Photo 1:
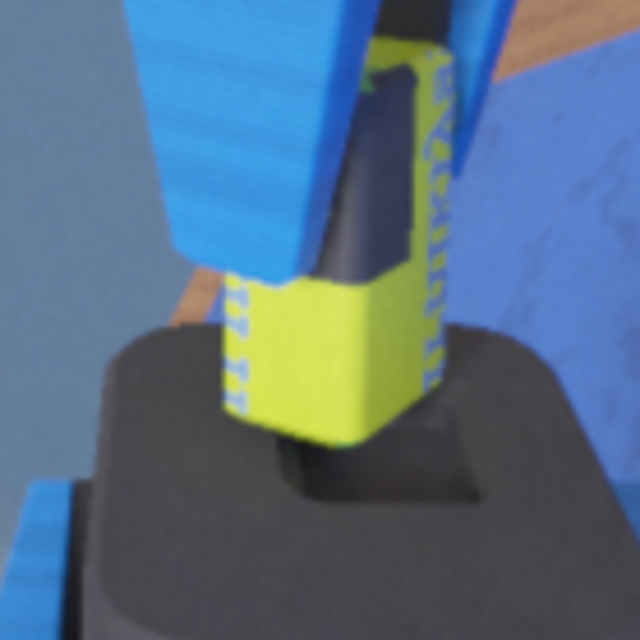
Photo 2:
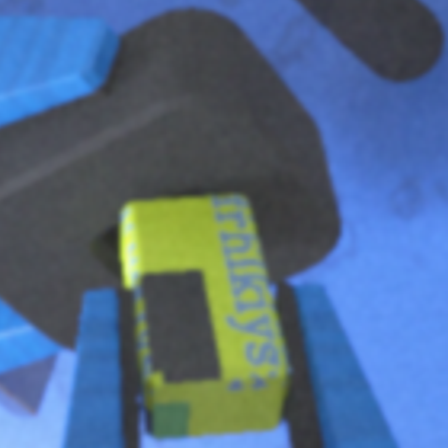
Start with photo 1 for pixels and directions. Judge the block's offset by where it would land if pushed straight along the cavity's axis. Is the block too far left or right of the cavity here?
left

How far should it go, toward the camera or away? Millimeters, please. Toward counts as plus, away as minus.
+3 mm

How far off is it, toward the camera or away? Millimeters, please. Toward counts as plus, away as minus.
-3 mm

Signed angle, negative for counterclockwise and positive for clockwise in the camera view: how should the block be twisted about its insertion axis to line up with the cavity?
-35°

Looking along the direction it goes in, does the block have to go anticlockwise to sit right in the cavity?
Yes

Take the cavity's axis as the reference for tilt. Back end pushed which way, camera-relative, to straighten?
Toward the camera.

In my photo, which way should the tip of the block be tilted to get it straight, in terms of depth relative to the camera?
Away from the camera

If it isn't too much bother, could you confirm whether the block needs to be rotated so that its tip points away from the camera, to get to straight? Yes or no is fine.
Yes
